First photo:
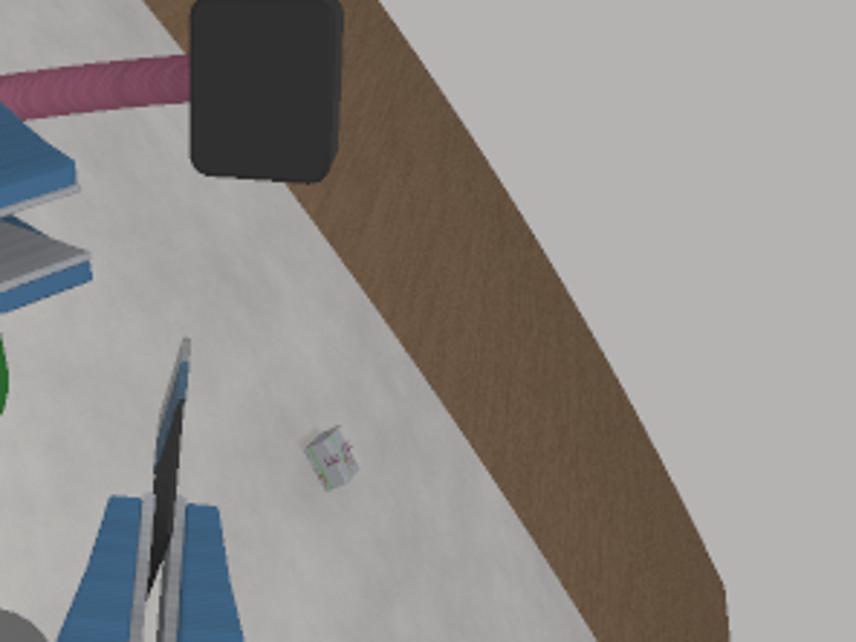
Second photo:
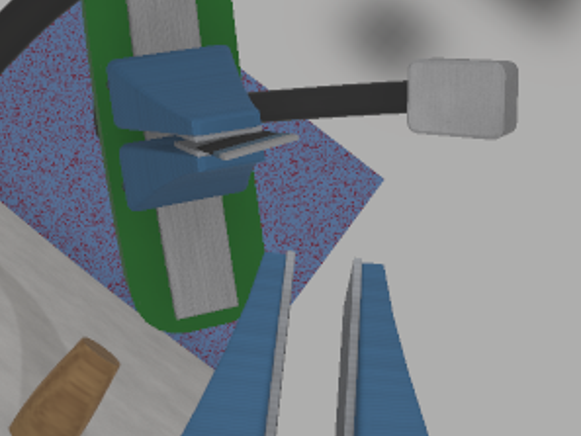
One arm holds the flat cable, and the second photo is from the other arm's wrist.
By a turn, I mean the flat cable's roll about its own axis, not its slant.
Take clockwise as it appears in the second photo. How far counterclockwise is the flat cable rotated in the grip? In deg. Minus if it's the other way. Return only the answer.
6
